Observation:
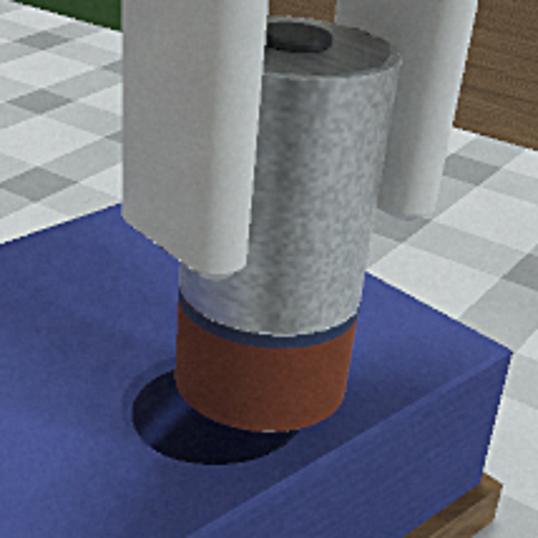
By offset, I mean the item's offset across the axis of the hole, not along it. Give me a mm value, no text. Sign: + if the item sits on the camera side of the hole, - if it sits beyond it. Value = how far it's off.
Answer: 4
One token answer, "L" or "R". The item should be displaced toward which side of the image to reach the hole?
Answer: L
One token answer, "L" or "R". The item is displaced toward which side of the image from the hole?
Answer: R
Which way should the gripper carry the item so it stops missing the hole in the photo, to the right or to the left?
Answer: It should carry it to the left.
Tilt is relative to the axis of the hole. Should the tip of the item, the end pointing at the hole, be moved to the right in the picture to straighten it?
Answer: Yes
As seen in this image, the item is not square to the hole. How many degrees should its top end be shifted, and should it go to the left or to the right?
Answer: 3 degrees, to the left
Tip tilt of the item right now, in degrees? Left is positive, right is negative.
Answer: +3°
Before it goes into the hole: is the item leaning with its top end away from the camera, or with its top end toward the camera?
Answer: away
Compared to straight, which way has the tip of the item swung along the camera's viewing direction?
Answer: Toward the camera
